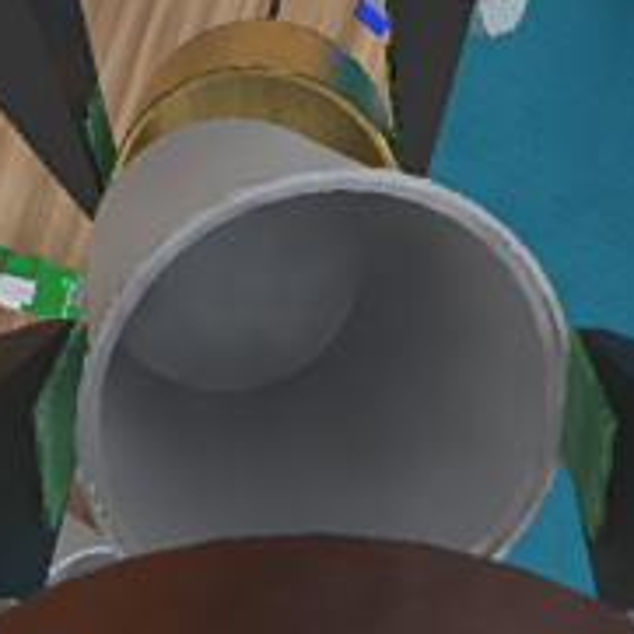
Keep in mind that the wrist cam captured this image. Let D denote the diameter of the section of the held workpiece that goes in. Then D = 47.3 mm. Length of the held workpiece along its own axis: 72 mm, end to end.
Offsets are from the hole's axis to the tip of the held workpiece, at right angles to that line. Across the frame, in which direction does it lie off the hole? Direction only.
left

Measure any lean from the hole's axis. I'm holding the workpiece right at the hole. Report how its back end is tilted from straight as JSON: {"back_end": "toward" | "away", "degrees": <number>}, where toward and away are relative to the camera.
{"back_end": "toward", "degrees": 12}

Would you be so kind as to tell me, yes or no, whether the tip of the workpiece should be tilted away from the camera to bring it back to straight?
No

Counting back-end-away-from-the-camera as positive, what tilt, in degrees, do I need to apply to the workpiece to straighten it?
12 degrees

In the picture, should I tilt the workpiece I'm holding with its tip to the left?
No
